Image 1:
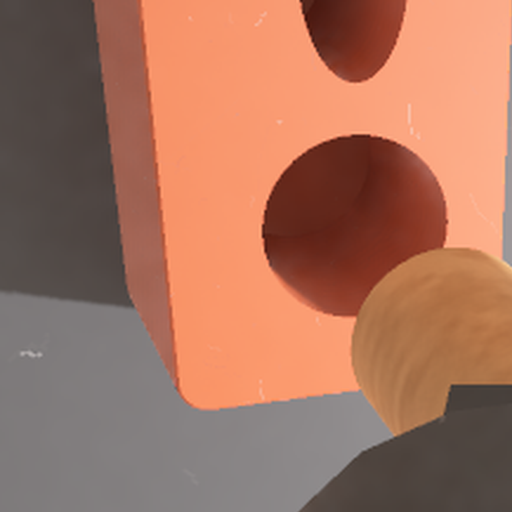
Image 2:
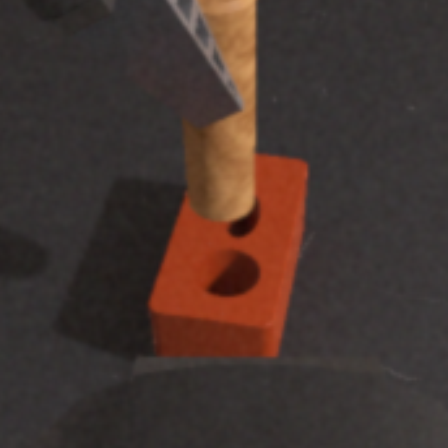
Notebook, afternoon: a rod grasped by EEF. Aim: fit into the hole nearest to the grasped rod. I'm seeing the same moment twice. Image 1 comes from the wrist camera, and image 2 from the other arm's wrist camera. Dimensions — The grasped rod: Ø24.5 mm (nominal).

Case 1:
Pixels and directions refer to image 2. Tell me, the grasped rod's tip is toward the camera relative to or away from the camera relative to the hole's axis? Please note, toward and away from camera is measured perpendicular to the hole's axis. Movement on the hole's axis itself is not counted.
Toward
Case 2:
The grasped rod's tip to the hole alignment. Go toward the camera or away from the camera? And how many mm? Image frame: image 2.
0.9 mm away
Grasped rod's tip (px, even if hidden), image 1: (440, 334)
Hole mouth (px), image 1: (358, 229)
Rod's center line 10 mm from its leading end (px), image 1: (471, 367)
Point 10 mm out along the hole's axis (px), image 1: (380, 252)
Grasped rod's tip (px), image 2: (221, 203)
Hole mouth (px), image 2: (227, 272)
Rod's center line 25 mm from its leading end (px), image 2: (219, 146)
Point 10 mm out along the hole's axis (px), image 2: (226, 254)
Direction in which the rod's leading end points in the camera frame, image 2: [-0.03, 0.57, 0.82]
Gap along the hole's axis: 36.4 mm
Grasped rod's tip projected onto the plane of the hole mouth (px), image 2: (223, 273)
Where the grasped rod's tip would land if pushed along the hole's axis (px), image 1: (350, 237)
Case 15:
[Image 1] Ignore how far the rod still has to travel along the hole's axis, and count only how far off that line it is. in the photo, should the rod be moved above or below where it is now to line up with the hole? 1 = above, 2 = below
1
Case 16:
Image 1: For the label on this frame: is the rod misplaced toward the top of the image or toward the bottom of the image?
Bottom
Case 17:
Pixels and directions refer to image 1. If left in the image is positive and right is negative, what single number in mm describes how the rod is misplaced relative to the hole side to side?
+1.3 mm
